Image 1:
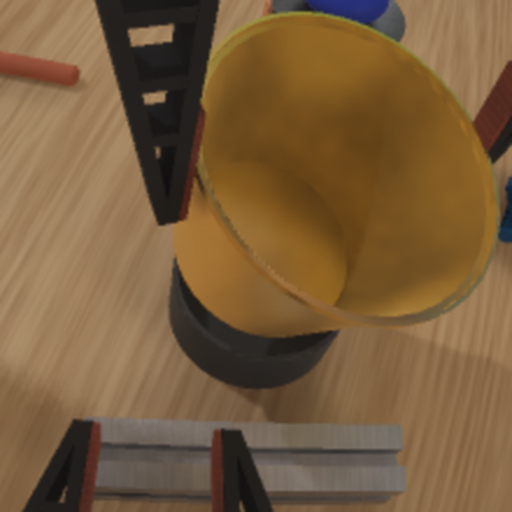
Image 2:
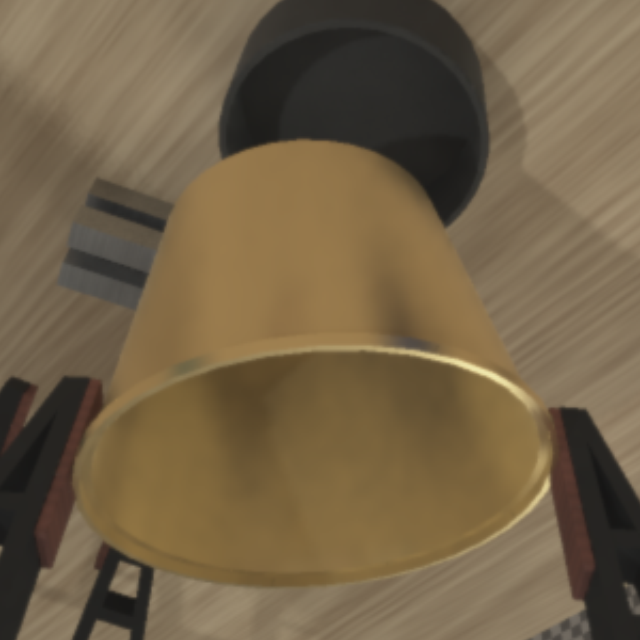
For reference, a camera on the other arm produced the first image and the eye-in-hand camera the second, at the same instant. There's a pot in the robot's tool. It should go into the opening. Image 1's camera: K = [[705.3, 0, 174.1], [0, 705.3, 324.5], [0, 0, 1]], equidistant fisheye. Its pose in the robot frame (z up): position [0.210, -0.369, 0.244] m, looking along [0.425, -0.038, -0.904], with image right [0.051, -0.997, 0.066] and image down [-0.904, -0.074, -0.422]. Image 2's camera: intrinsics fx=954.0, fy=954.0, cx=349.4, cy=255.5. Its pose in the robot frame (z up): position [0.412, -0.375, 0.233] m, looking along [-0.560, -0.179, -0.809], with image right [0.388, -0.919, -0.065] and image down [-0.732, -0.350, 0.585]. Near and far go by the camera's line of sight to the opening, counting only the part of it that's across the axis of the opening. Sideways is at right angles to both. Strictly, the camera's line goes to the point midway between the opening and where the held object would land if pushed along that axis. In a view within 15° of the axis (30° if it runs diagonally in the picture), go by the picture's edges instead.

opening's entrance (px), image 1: (265, 274)
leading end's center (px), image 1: (265, 244)
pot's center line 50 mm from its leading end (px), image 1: (357, 156)
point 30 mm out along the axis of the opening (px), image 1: (285, 220)
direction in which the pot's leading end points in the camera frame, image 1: [-0.27, 0.27, 0.92]
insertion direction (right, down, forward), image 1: [-0.07, 0.42, 0.90]
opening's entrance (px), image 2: (352, 148)
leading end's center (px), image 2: (302, 242)
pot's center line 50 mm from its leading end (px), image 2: (319, 479)
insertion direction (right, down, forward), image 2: [0.06, -0.58, 0.81]
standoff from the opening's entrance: 28 mm
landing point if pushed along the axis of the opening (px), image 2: (316, 166)
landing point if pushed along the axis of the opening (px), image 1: (248, 293)
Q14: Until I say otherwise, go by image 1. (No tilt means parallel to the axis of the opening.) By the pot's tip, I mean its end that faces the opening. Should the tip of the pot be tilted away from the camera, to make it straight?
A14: No
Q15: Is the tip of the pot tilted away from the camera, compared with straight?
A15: Yes
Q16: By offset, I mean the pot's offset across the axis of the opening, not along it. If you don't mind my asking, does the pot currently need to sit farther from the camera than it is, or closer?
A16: farther
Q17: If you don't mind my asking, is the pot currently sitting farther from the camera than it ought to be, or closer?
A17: closer
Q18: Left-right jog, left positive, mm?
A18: -3 mm
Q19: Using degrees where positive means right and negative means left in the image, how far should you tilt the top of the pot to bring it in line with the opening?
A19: -14°
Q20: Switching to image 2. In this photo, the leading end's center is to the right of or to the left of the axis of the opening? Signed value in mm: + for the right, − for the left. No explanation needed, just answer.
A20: -7
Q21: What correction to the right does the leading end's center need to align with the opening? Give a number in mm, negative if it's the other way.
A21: 7
